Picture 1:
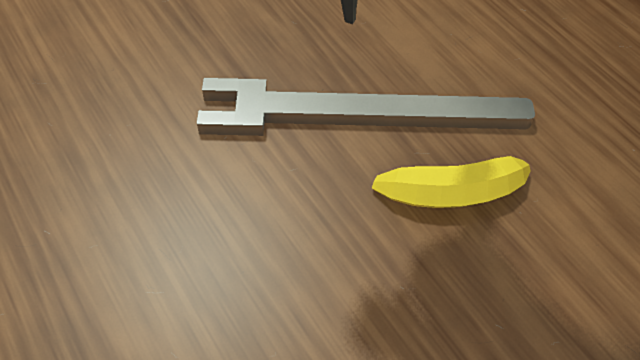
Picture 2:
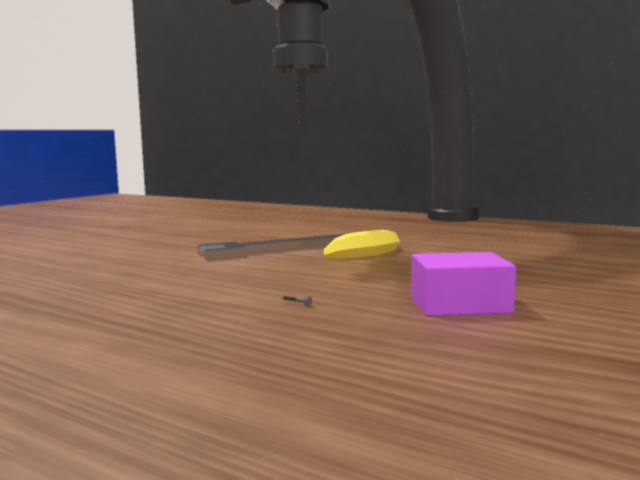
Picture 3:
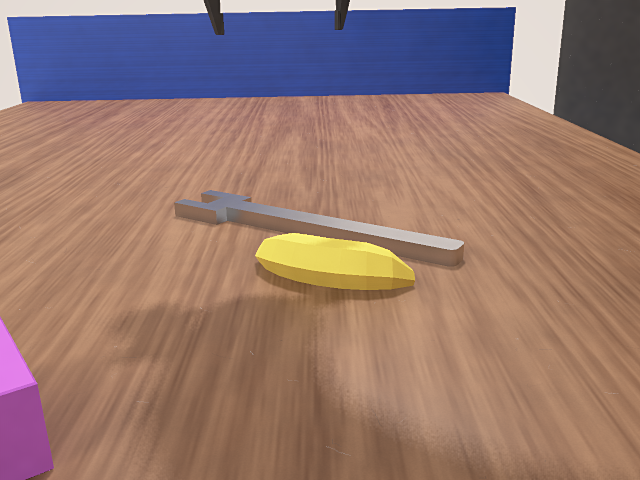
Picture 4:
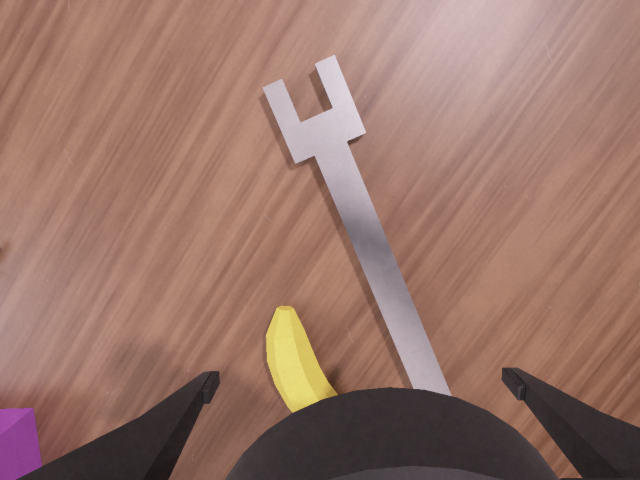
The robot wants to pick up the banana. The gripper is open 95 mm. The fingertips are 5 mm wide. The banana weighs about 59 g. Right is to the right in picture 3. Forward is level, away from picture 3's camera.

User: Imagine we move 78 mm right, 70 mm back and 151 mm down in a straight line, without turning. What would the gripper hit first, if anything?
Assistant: The banana
